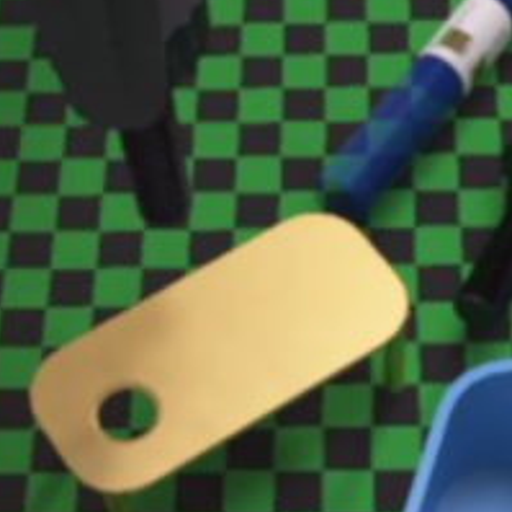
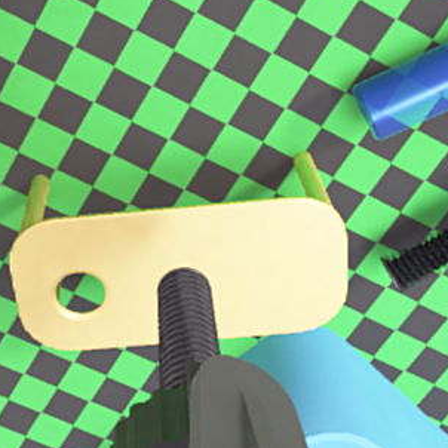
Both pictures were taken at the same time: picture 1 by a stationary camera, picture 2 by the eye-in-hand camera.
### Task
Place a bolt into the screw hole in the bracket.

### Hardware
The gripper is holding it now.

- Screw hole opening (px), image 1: (126, 412)
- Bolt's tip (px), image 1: (165, 205)
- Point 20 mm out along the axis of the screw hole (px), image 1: (109, 361)
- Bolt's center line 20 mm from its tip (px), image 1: (150, 136)
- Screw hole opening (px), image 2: (80, 295)
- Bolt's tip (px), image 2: (183, 288)
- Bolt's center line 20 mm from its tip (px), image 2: (189, 351)
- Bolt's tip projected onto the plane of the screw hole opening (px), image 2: (178, 219)
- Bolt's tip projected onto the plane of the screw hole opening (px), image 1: (183, 289)
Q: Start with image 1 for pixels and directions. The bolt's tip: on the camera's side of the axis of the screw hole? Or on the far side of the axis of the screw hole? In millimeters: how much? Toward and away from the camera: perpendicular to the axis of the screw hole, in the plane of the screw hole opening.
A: Far side, 27.2 mm
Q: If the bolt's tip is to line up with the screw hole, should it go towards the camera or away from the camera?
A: Towards
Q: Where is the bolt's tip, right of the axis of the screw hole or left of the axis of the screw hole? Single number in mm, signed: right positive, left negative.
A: +19.0
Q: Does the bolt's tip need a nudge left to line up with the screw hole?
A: Yes
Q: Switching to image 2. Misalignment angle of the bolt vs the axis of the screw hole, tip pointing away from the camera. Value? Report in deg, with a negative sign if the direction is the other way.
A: 0
